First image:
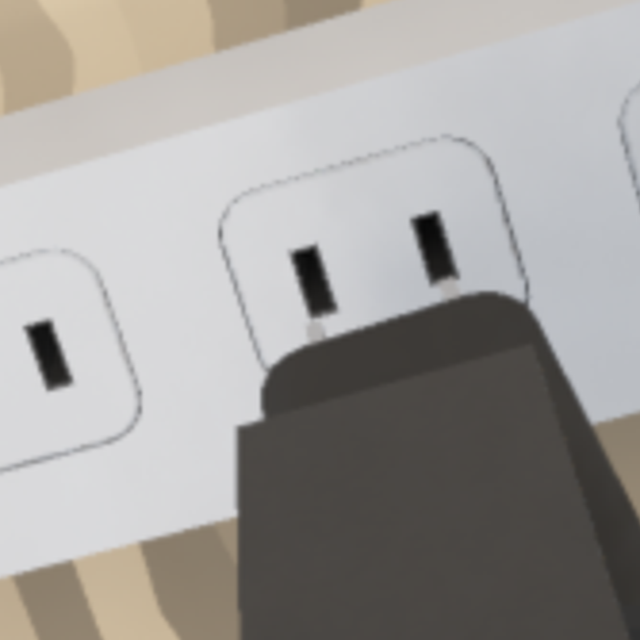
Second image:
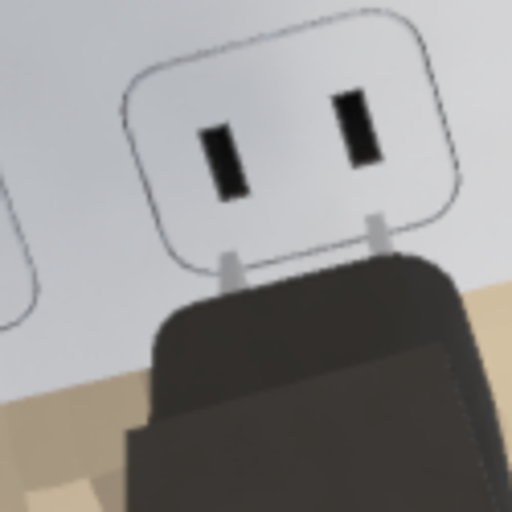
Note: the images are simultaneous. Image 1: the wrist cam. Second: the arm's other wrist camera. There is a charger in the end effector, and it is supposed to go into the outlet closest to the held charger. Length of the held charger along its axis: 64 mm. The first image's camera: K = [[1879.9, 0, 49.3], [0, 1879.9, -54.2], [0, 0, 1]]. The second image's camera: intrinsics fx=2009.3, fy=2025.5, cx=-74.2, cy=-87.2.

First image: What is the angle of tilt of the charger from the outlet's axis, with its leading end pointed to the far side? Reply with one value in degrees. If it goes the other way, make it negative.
0.7
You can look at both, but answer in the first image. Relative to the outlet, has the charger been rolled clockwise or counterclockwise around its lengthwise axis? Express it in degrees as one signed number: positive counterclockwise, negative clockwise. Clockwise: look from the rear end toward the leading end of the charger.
1.7
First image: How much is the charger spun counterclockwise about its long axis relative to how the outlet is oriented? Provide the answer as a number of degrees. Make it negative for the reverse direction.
1.7
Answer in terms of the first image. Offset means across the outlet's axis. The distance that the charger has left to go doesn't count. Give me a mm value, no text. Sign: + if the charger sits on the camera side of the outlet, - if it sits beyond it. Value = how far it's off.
1.8
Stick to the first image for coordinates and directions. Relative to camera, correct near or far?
Far
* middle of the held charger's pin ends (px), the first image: (389, 329)
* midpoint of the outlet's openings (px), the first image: (374, 265)
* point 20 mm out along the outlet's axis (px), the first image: (395, 354)
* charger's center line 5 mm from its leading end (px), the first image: (396, 353)
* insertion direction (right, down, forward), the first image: [0.07, -0.24, 0.97]
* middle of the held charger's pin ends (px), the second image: (310, 262)
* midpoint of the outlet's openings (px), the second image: (290, 146)
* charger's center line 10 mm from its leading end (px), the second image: (316, 326)
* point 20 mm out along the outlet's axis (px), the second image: (307, 252)
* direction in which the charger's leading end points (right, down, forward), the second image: [0.13, -0.35, 0.93]
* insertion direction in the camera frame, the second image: [0.10, -0.34, 0.94]
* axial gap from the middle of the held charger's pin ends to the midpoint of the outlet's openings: 18.5 mm
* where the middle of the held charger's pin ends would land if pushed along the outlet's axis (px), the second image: (294, 163)
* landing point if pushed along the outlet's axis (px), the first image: (369, 249)
